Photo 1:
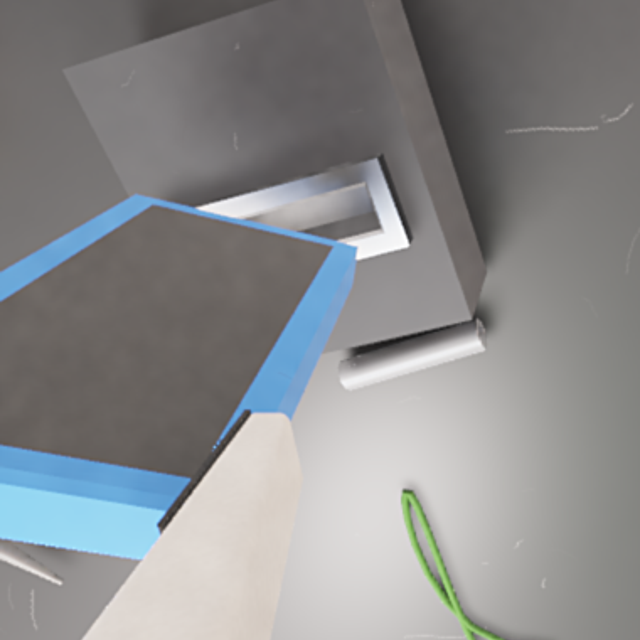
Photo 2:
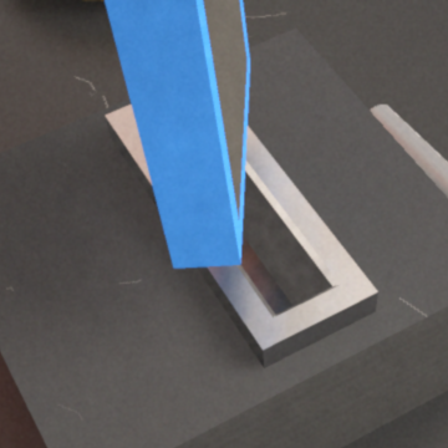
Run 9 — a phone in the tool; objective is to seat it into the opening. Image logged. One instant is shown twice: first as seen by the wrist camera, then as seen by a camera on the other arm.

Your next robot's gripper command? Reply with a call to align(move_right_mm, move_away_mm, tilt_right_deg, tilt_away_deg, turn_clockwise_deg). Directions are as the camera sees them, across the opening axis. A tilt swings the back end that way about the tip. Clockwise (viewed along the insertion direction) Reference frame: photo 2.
align(1.9, 2.5, 3, -7, -30)
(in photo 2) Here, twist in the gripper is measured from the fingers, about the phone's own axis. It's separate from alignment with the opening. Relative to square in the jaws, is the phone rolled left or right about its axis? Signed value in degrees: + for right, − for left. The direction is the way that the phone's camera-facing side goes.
-17
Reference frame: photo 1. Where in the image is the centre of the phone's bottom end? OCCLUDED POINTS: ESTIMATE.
[249, 240]
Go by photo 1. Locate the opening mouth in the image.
[278, 233]
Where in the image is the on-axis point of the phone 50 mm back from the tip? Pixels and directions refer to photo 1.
[169, 324]
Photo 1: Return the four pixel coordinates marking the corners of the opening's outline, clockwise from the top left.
[178, 237], [364, 186], [380, 230], [198, 277]
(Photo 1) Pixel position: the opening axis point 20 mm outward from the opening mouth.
[246, 261]
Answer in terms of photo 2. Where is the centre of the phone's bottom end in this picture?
[216, 161]
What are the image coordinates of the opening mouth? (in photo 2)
[231, 197]
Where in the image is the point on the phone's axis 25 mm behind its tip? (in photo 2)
[192, 23]
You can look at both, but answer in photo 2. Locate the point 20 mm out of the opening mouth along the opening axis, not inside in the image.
[222, 111]
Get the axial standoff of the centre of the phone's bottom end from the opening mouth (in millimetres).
11.8 mm
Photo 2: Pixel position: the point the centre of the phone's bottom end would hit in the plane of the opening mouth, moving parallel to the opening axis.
[222, 208]
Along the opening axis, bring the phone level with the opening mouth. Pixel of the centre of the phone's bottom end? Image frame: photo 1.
[268, 224]
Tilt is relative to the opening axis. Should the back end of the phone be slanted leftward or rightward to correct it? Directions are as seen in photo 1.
It should be slanted leftward.
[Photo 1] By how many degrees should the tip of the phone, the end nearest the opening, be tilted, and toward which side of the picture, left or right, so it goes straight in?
7° to the right
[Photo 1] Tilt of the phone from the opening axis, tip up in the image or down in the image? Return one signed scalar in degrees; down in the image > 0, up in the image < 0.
2
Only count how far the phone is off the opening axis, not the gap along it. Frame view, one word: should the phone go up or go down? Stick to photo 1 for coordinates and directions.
down
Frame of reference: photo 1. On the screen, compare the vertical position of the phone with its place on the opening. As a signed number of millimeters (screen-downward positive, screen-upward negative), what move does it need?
+2.2 mm
